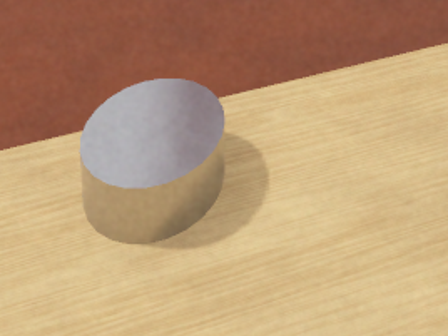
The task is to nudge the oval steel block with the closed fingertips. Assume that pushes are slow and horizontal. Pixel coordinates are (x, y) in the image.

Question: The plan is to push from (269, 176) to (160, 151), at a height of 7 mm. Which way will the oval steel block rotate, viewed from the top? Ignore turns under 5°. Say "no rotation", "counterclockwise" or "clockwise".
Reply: counterclockwise
